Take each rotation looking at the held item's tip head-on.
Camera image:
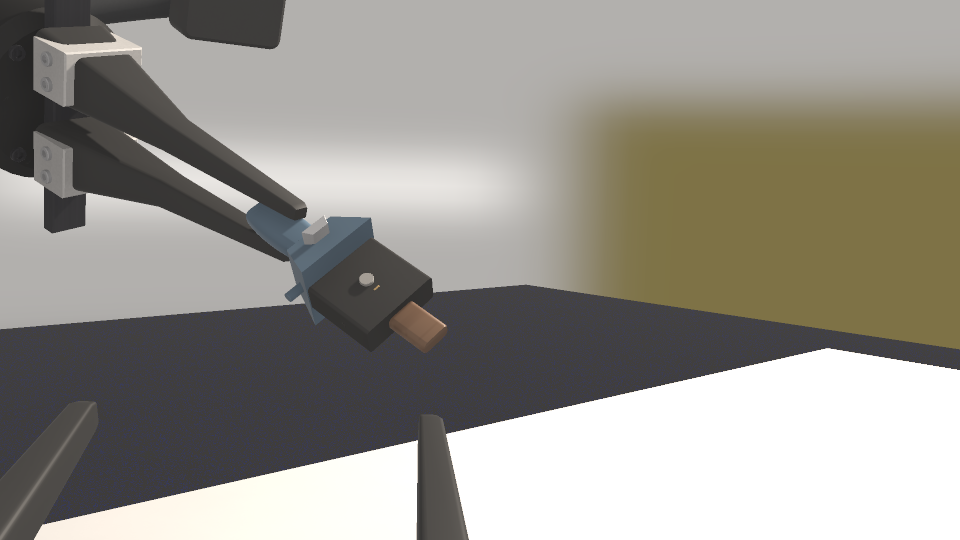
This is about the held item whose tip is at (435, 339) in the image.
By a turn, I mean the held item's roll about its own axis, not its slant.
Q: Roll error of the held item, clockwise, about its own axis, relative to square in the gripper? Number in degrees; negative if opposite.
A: -27

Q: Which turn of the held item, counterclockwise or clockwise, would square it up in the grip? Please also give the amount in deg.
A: clockwise, 27°

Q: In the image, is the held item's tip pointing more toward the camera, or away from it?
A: toward
